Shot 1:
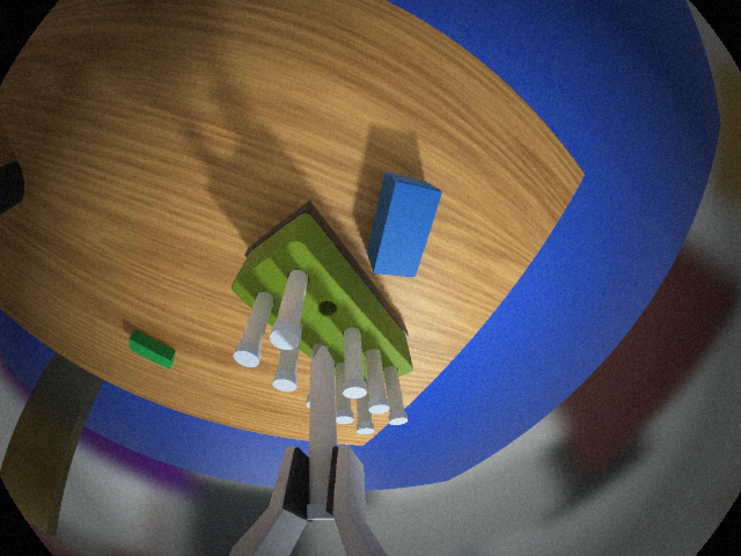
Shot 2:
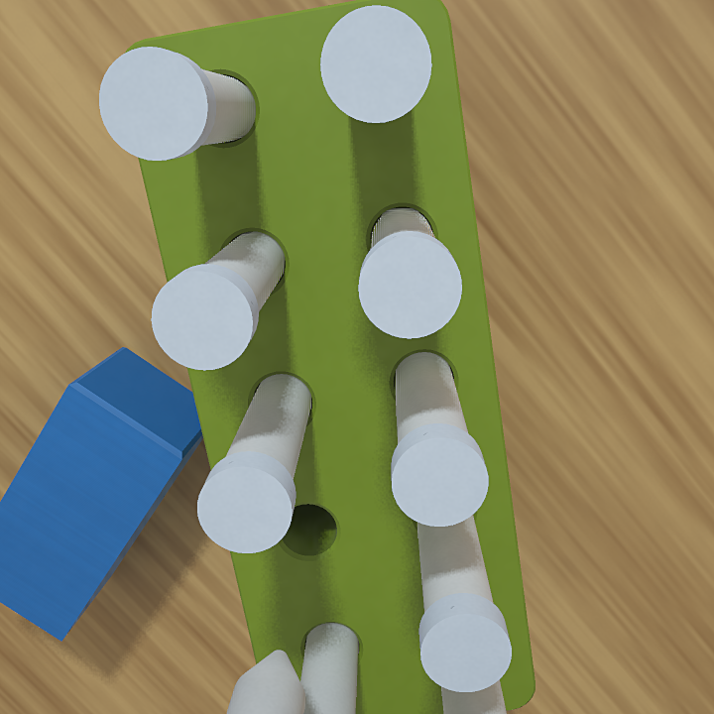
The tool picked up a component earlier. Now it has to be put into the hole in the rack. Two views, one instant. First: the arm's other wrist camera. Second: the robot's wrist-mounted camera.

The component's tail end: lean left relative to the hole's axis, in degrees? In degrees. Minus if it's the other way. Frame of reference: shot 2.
2
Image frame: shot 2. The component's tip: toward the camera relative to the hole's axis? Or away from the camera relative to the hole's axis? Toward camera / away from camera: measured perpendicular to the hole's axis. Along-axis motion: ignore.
away
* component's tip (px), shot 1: [323, 347]
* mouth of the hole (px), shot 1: [327, 309]
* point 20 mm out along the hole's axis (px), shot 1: [325, 330]
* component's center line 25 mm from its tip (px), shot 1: [322, 385]
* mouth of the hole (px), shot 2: [308, 532]
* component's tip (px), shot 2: [279, 657]
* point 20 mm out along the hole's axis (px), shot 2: [299, 580]
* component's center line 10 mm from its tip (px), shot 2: [270, 694]
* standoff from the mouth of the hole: 38 mm
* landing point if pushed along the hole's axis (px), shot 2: [299, 552]
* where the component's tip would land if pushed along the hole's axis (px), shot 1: [326, 303]
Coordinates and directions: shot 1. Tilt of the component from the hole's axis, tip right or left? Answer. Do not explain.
left
